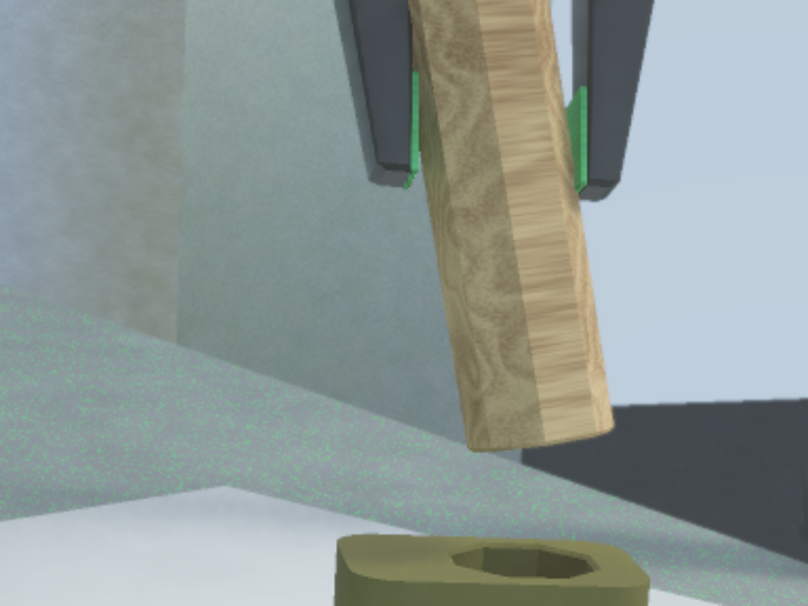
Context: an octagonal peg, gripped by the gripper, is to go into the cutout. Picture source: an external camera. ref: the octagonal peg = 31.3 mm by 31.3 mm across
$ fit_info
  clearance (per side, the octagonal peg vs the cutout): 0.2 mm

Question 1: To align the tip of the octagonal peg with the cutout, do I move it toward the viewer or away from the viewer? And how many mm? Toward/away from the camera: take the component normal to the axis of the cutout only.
8 mm toward
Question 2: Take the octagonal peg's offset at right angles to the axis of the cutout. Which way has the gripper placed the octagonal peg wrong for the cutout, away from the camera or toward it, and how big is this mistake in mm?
Away from the camera, 8 mm.
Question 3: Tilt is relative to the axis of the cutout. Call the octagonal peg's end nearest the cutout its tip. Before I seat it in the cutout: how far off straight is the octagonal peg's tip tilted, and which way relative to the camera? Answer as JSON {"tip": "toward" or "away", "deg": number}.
{"tip": "toward", "deg": 6.4}
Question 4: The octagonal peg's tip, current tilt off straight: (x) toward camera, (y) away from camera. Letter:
x
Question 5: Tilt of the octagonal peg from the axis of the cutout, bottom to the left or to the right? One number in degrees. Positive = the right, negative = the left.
13.0
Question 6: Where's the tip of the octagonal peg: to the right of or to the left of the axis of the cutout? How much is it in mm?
2 mm right
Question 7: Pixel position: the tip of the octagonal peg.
(541, 441)
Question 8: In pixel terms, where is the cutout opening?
(523, 560)
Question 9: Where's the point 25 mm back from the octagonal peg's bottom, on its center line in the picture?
(524, 332)
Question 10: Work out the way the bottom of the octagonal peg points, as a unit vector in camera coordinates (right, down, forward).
[0.14, 0.97, 0.18]
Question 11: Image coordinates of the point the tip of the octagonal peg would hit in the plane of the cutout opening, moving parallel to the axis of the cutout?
(533, 552)
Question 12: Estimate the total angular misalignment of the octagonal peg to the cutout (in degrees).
14.4
